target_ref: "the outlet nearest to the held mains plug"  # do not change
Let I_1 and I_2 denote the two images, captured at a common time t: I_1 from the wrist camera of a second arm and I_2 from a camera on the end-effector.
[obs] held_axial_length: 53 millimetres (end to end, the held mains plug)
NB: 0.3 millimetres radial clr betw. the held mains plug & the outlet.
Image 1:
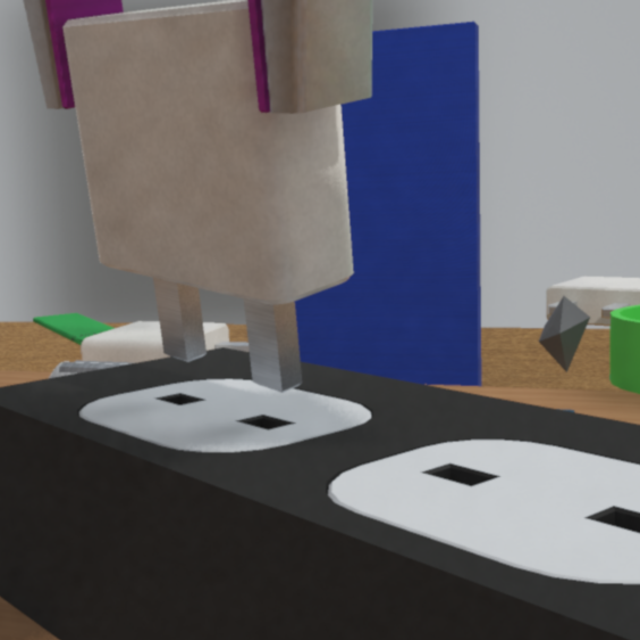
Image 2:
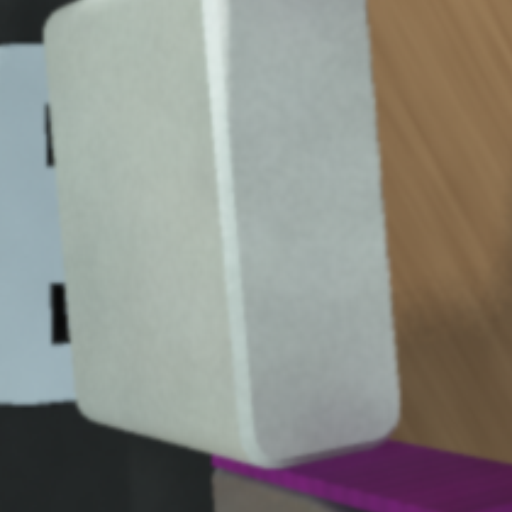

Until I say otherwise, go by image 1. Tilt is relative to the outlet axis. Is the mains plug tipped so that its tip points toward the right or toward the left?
Its tip points toward the right.
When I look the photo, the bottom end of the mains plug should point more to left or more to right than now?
left
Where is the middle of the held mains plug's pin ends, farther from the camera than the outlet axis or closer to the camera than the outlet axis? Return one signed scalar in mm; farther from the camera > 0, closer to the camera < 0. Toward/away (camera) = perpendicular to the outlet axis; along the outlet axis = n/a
-0.6
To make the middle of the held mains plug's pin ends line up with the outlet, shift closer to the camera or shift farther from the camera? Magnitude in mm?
0.6 mm farther
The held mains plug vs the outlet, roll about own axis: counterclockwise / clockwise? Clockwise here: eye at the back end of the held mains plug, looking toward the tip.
Counterclockwise
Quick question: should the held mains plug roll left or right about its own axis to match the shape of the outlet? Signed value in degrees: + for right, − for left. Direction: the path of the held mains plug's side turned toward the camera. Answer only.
-2.1
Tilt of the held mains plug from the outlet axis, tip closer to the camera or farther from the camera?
Farther
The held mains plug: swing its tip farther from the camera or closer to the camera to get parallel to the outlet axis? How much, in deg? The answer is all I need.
9.5 deg closer
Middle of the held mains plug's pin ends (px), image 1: [229, 369]
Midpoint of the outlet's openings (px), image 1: [220, 409]
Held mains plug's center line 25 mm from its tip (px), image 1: [210, 210]
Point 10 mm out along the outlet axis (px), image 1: [217, 346]
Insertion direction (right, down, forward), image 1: [0.05, 0.99, 0.15]
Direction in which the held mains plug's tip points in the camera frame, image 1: [0.12, 0.94, 0.31]
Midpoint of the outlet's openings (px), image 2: [70, 224]
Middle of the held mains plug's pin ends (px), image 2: [73, 216]
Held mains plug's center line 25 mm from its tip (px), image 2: [163, 208]
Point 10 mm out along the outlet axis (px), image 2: [89, 230]
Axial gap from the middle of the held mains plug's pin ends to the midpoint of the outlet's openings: 6.3 mm
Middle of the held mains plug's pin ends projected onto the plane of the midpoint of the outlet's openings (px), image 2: [62, 213]
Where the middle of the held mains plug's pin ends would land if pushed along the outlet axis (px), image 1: [230, 410]
